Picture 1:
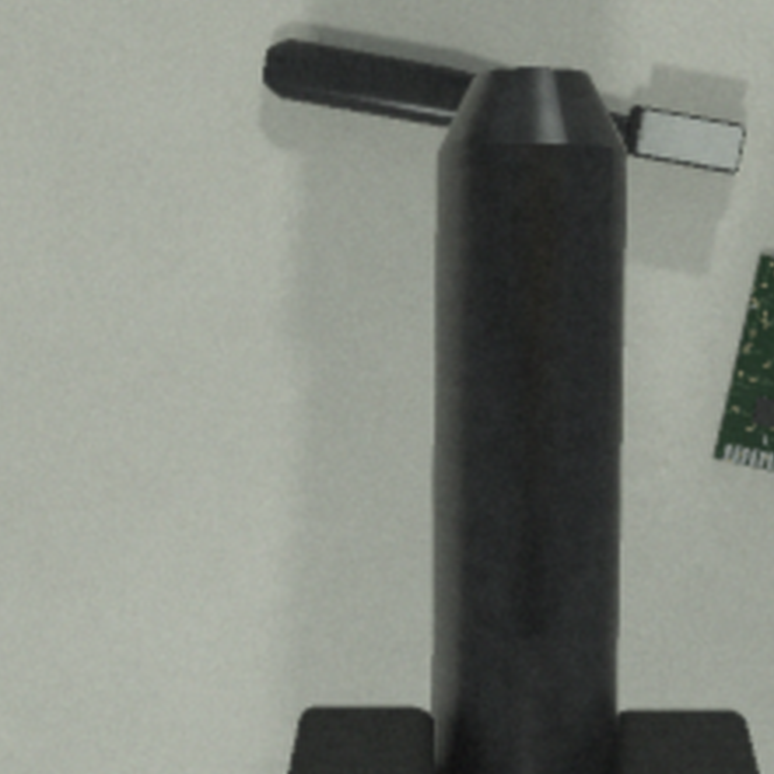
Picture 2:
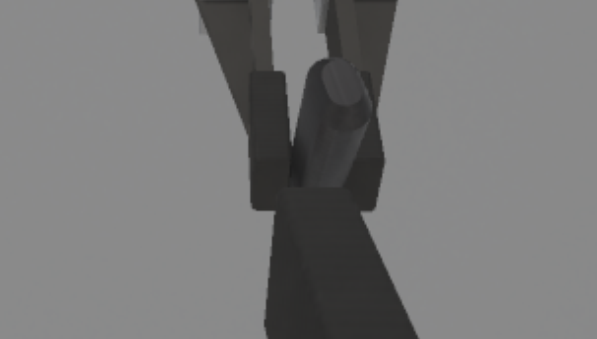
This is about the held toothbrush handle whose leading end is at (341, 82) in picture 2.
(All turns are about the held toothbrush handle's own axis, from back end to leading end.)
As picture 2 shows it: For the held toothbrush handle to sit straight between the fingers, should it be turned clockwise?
yes
